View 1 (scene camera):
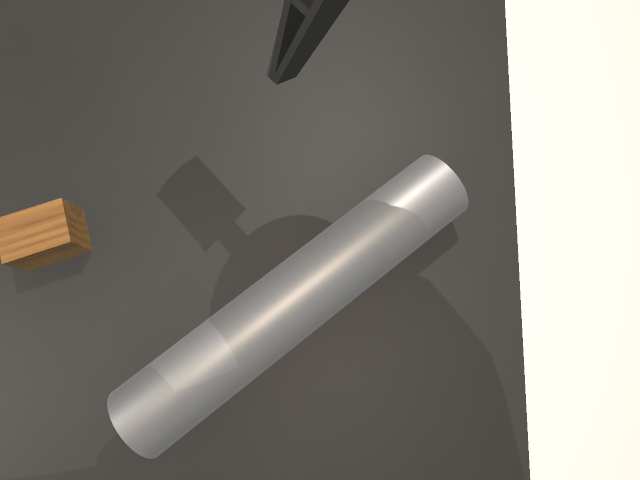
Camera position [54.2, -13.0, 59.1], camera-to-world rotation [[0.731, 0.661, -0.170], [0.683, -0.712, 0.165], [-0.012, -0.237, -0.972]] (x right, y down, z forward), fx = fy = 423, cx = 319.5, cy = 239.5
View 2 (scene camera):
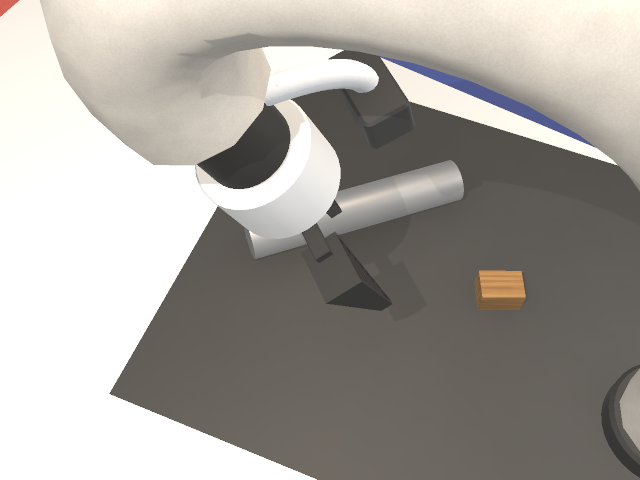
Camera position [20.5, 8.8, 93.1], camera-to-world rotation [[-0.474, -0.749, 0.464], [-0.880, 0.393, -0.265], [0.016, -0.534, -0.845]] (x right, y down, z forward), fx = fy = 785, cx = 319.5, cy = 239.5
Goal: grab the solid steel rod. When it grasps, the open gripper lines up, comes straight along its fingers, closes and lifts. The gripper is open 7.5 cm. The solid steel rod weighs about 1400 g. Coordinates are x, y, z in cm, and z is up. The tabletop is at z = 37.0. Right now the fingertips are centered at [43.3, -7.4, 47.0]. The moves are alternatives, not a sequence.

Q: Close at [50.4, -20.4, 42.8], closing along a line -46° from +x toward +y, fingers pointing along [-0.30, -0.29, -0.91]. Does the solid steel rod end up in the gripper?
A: No.

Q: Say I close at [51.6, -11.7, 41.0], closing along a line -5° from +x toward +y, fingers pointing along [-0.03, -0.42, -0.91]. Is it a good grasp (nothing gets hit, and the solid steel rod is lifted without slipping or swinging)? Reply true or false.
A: false

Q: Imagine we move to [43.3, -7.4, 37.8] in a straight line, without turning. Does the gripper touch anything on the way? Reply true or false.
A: false
